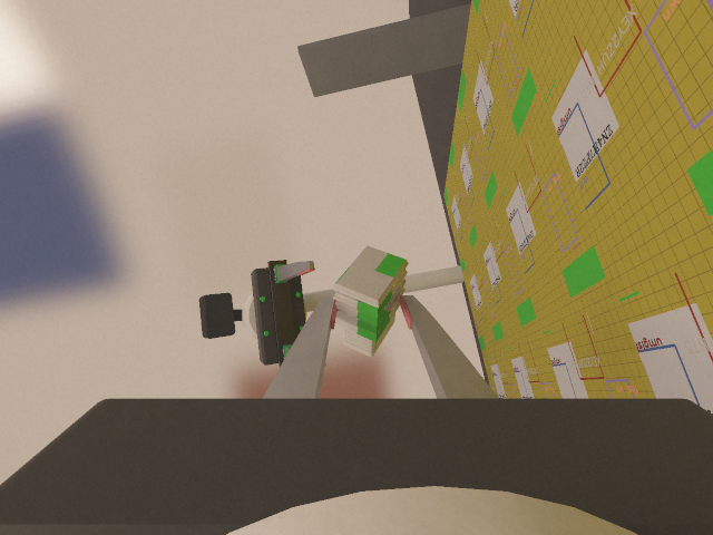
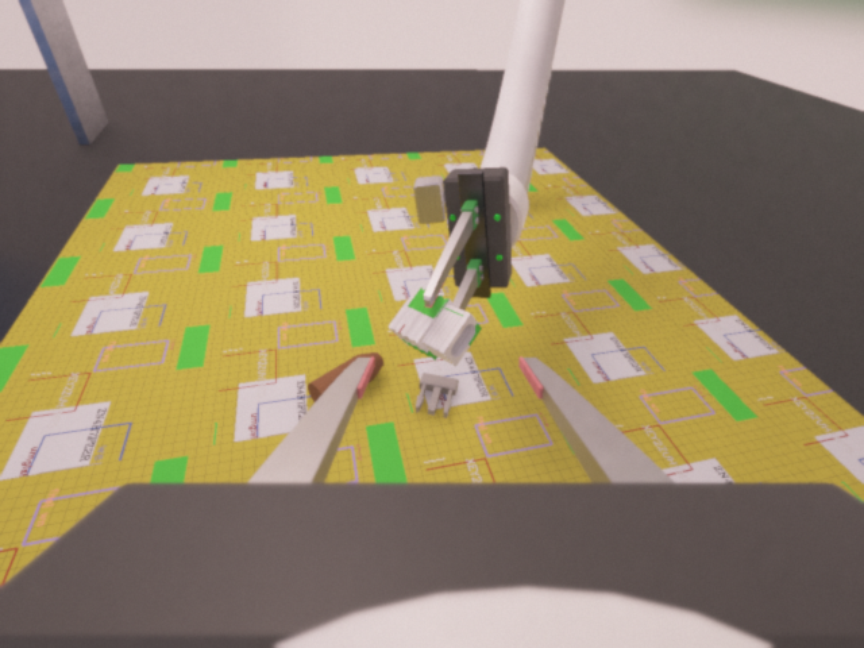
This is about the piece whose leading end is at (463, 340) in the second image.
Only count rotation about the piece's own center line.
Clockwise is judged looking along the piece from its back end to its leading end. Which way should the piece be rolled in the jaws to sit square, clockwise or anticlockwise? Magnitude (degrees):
anticlockwise, 29.2°
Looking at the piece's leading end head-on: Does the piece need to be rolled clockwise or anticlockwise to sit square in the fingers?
clockwise
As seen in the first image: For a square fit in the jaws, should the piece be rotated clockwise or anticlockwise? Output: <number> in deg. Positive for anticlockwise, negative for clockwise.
+29.2
